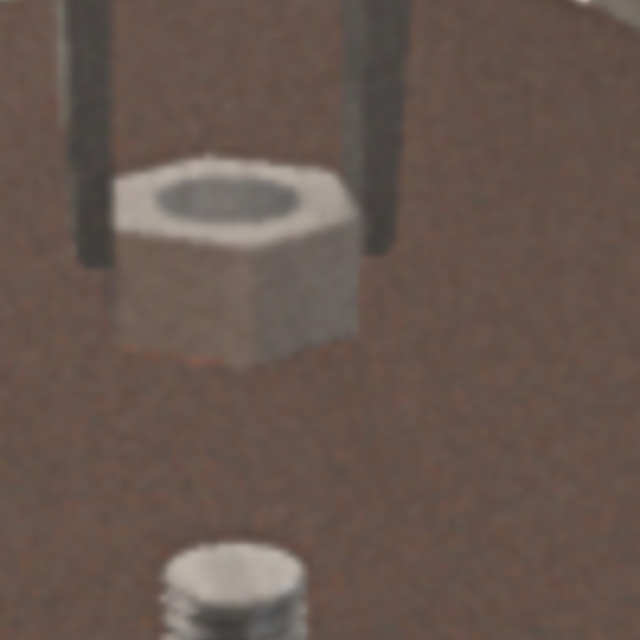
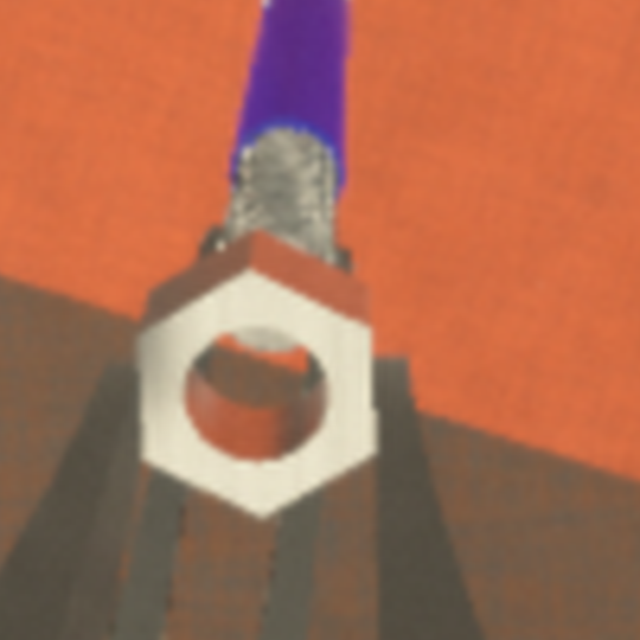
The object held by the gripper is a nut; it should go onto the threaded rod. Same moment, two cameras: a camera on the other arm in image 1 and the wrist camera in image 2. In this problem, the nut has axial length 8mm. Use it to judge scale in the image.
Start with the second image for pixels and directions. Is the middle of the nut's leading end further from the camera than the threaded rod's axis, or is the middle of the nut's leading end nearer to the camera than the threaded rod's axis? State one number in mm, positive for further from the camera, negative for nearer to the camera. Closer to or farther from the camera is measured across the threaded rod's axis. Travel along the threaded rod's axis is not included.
-1.8
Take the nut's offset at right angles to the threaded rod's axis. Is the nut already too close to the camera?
Yes
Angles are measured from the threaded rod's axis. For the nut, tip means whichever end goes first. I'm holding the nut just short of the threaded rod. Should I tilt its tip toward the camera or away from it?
Away from the camera.
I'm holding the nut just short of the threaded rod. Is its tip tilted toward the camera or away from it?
Toward the camera.
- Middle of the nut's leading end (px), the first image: [227, 318]
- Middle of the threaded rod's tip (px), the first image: [234, 569]
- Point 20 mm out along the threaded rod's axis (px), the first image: [233, 289]
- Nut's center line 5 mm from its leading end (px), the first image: [228, 249]
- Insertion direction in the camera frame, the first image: [0.00, 0.97, 0.26]
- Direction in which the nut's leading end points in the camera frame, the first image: [-0.01, 0.94, 0.34]
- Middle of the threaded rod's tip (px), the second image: [272, 296]
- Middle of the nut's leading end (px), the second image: [261, 344]
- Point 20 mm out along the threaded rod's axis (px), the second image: [262, 381]
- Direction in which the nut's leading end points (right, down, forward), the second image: [0.02, -0.24, 0.97]
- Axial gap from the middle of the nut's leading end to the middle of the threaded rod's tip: 17.4 mm
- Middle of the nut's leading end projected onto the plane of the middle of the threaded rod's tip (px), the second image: [270, 273]
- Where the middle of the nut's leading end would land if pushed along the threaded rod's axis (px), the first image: [229, 559]
